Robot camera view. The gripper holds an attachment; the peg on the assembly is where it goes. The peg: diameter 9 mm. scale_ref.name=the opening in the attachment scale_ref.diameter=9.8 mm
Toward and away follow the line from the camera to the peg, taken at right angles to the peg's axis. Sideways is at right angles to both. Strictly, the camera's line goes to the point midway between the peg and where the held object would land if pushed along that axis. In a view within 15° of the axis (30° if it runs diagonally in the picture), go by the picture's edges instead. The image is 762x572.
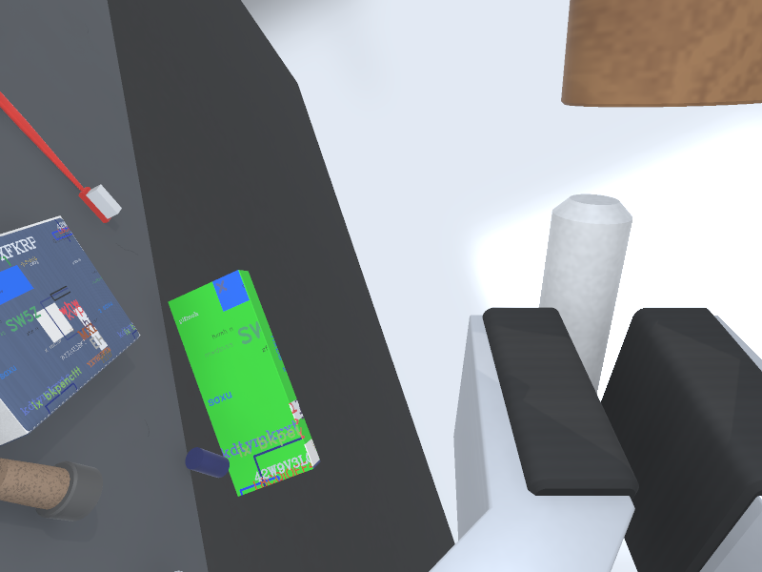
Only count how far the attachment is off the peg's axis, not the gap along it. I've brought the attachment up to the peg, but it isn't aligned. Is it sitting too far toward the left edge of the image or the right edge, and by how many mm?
The right edge, 5.2 mm
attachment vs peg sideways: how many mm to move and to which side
5.2 mm, left
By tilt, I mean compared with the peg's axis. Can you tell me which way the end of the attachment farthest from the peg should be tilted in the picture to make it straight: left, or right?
Right
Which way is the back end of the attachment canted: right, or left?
It's canted left.
